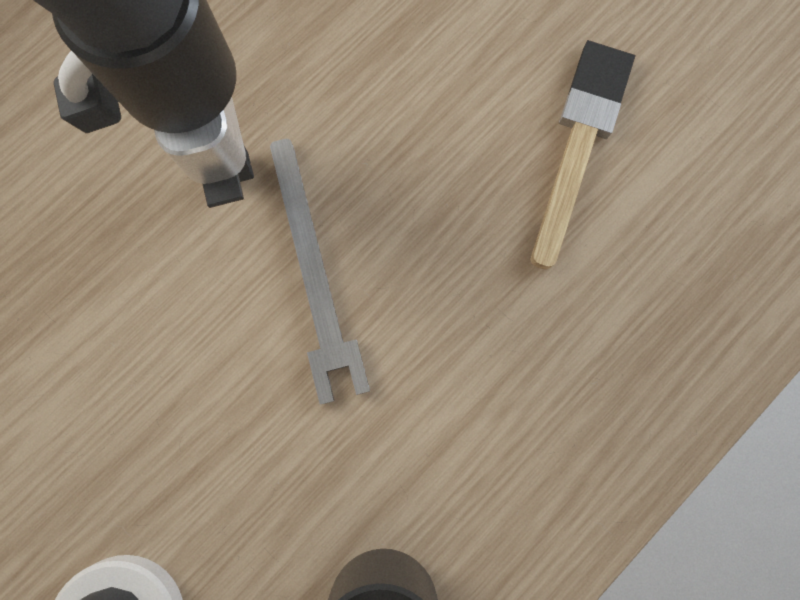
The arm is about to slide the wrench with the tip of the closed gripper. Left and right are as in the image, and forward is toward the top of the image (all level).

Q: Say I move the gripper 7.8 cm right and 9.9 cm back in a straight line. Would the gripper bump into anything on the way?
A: Yes.
